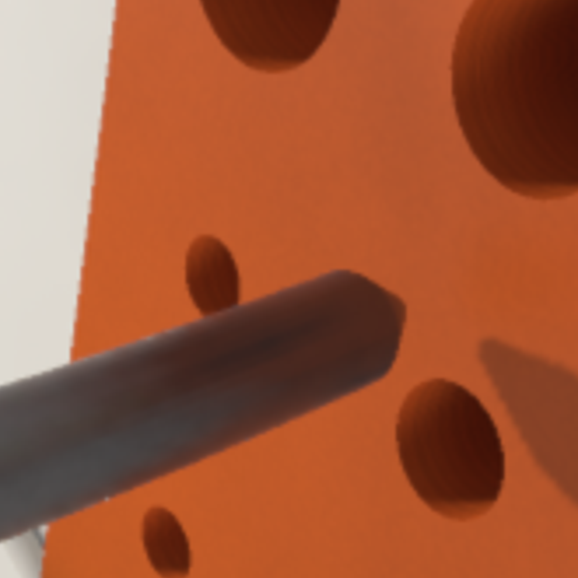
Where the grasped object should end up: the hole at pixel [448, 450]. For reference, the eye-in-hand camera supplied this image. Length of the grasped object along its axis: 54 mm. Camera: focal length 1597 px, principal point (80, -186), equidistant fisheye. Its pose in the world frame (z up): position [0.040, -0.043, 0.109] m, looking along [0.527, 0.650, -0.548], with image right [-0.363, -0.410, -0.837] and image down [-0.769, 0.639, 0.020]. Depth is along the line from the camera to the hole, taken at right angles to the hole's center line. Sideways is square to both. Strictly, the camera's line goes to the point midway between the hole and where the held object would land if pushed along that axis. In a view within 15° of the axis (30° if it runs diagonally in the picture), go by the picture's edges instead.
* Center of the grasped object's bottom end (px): (393, 309)
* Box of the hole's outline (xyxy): [396, 379, 504, 520]
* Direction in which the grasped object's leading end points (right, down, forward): [0.74, -0.02, 0.68]
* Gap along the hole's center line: 4 mm
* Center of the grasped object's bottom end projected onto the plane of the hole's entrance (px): (436, 297)
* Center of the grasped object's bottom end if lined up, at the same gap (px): (407, 466)
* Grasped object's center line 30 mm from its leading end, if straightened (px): (49, 403)

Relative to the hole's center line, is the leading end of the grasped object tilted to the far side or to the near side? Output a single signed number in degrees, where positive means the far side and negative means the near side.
8

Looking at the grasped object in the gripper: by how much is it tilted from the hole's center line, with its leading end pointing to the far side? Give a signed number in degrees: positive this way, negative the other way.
8

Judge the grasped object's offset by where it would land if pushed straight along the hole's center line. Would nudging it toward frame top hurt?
Yes

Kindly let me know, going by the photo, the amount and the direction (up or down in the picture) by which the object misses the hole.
Up, 12 mm

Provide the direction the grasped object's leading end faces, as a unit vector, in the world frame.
[0.11, 0.12, -0.99]

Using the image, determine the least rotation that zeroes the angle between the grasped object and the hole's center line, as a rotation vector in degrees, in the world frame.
[-7, 6, 0]

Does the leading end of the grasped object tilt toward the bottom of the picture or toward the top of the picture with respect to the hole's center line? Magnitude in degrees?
Up, 5°

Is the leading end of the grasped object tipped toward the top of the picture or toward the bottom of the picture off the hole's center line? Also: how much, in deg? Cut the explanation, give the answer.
Up, 5°

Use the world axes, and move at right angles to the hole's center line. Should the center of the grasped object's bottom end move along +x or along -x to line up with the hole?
-x

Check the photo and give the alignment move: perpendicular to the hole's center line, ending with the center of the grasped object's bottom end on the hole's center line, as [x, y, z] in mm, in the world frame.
[-10.7, 6.2, 0.0]
